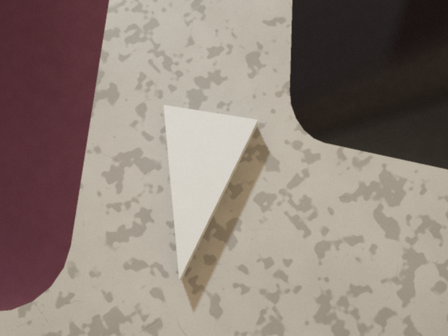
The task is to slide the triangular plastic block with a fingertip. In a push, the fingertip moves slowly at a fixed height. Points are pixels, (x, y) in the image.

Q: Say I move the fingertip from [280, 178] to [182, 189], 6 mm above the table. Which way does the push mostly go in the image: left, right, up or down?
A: left

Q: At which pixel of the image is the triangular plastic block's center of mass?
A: [201, 167]

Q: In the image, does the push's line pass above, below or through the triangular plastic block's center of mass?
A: Below it

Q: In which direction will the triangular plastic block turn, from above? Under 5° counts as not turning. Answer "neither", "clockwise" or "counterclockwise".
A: clockwise
